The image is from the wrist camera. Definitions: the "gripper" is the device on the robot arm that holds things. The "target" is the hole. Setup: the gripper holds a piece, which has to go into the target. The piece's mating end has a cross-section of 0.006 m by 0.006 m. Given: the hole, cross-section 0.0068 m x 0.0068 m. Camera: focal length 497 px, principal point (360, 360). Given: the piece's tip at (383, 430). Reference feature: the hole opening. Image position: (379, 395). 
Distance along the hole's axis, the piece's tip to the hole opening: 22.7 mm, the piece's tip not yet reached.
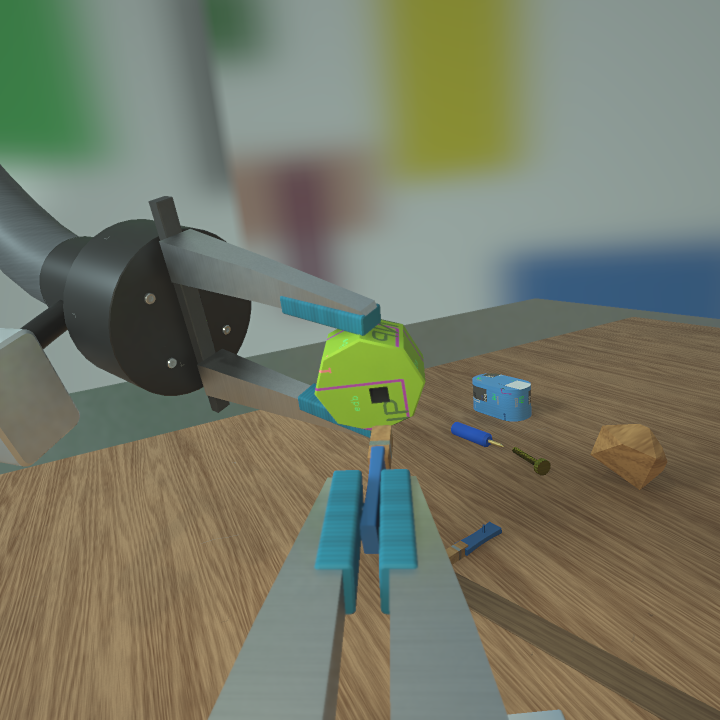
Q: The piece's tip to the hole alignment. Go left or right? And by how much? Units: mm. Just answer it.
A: left, 2 mm

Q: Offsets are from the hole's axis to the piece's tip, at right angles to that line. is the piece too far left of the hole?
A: no

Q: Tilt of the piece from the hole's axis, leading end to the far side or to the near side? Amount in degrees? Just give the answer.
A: far side, 2°

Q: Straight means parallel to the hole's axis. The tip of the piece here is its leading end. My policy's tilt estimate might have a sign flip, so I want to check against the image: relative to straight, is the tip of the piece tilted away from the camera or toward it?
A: The tip is tilted away from the camera.

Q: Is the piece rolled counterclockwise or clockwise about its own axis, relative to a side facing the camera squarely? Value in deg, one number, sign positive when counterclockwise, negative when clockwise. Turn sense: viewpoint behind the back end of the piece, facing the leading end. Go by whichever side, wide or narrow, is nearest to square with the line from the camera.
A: 13

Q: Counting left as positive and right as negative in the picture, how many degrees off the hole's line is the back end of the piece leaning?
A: 3°

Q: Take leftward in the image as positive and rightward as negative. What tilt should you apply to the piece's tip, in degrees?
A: 3°

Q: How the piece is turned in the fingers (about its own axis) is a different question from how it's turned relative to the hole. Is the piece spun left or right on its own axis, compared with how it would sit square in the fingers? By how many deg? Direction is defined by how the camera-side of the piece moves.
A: left, 5°

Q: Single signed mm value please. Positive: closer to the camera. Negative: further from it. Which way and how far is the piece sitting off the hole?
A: 2

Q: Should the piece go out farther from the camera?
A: Yes

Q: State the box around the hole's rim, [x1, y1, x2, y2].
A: [368, 386, 390, 403]

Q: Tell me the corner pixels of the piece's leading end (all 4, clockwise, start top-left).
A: (375, 425), (388, 424), (390, 435), (377, 436)

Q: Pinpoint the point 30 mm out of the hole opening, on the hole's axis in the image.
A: (376, 449)

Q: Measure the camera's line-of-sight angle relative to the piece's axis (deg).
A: 37°

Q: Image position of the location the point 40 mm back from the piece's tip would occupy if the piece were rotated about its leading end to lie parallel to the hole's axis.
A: (379, 530)

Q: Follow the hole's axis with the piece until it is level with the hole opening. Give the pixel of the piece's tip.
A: (384, 391)
